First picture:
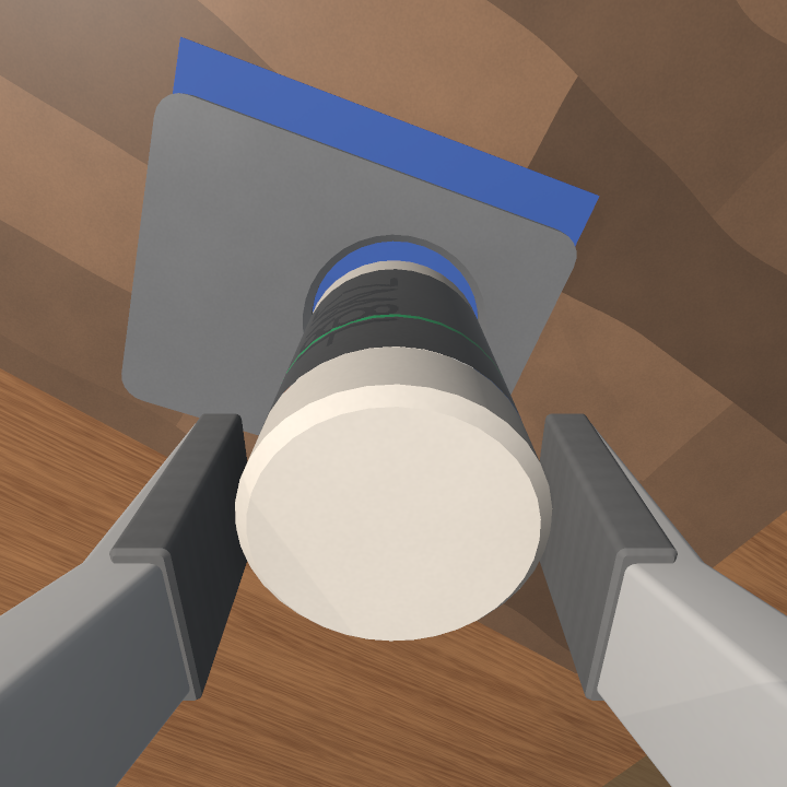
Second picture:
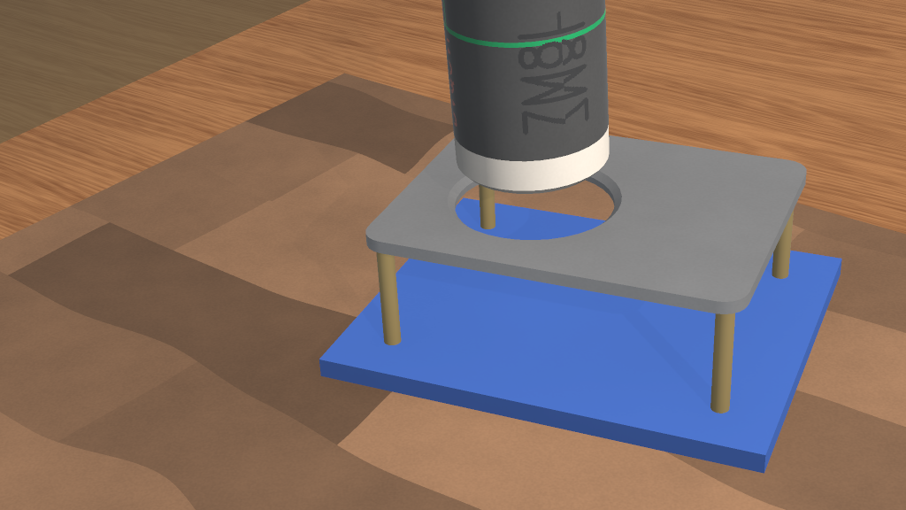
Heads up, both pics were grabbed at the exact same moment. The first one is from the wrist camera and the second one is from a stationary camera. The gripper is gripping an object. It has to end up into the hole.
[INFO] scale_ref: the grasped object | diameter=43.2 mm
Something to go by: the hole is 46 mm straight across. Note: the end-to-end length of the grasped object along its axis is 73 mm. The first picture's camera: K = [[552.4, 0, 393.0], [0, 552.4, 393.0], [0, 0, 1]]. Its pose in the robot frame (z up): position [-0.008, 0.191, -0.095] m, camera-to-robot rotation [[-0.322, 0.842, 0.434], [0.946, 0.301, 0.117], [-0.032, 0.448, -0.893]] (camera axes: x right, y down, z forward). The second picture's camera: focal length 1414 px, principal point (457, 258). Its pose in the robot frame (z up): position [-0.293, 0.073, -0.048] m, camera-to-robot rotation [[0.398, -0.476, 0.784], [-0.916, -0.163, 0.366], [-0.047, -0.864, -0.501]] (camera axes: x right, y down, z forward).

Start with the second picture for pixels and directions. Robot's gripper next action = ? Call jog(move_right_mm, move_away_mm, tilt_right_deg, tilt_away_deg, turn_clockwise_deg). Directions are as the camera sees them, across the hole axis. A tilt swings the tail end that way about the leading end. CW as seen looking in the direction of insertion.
jog(0.2, 0.0, 2, 1, 0)
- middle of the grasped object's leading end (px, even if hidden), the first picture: (393, 344)
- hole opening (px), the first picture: (394, 328)
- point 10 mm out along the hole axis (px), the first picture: (393, 342)
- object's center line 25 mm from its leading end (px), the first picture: (393, 385)
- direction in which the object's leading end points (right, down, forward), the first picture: [0.00, -0.43, 0.90]
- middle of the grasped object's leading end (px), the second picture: (532, 160)
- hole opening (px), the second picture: (534, 197)
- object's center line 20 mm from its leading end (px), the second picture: (529, 96)
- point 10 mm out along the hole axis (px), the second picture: (533, 166)
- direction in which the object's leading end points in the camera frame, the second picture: [0.08, 0.85, 0.51]
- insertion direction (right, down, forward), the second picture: [0.05, 0.86, 0.50]
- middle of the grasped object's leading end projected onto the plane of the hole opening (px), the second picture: (533, 197)
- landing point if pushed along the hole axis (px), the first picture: (394, 328)
